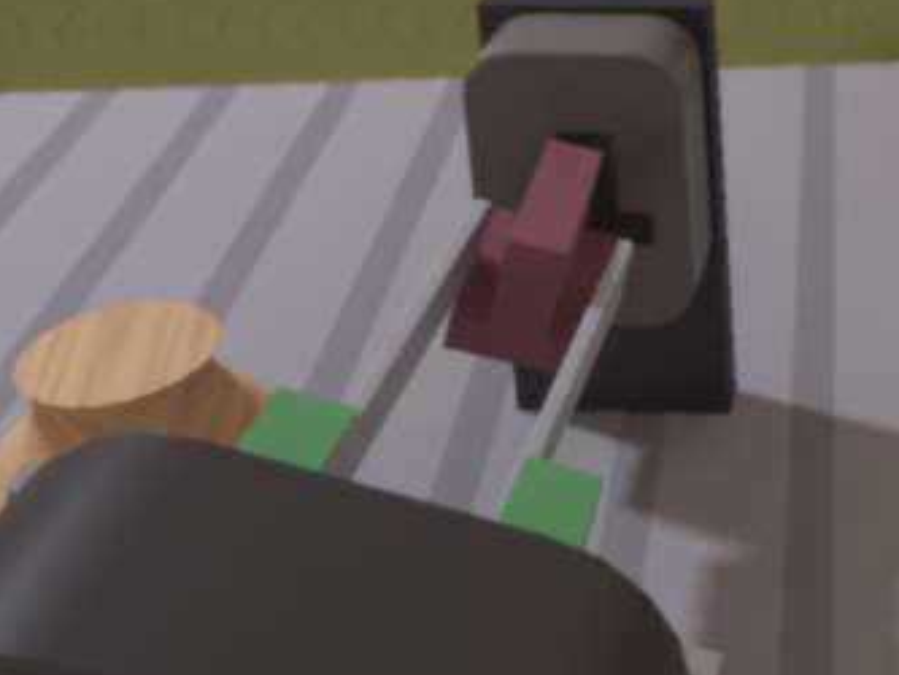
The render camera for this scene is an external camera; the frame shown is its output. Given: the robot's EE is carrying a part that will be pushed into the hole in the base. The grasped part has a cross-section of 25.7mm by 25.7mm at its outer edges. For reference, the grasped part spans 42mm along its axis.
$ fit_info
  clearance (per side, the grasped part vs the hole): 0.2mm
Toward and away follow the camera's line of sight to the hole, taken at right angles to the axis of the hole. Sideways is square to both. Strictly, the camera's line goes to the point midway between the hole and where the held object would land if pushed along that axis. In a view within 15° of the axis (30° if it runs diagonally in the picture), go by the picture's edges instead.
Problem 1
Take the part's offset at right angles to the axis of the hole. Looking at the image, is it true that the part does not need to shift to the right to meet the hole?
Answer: No
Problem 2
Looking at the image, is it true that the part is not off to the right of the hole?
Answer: Yes
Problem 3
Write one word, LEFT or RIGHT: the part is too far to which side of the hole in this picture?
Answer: LEFT
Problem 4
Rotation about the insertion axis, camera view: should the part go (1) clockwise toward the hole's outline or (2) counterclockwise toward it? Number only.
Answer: 2
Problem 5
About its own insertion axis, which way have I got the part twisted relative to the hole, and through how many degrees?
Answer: Clockwise, through 17 degrees.
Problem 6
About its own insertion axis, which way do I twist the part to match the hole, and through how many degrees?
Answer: Counterclockwise, through 17 degrees.
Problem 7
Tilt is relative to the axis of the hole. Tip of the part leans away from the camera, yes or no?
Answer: Yes
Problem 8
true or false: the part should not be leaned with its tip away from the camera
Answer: true
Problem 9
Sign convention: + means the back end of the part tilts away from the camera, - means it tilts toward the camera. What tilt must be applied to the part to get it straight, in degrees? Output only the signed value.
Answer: +2
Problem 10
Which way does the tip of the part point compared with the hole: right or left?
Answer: Left
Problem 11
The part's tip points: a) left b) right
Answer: a
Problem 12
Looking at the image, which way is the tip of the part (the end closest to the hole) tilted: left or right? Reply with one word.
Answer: left
